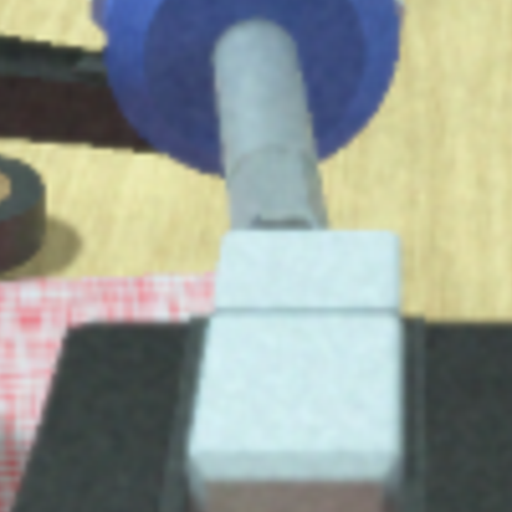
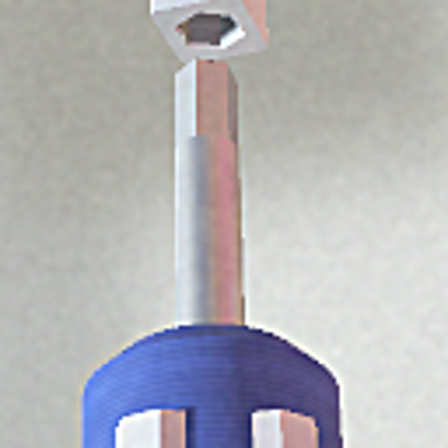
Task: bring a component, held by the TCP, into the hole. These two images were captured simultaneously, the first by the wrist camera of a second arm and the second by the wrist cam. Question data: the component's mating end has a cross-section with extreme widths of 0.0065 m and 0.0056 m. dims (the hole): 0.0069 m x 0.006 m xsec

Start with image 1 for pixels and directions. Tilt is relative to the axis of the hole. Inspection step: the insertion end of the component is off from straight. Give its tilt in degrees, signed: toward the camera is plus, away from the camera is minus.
3°
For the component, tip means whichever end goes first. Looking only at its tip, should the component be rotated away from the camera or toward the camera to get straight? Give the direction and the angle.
Away from the camera, 3°
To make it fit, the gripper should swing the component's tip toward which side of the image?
Left
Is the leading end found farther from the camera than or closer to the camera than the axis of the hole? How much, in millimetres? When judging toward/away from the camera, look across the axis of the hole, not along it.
0 mm
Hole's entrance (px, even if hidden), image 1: (312, 303)
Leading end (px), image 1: (284, 253)
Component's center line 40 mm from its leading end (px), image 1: (251, 32)
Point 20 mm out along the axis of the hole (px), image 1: (323, 155)
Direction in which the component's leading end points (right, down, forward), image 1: [0.12, 0.28, -0.95]
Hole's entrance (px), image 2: (210, 31)
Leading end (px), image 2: (206, 74)
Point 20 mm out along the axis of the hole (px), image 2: (211, 200)
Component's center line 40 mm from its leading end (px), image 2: (212, 424)
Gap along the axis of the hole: 7 mm
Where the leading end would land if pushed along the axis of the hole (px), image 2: (205, 20)
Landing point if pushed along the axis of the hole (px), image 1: (278, 306)
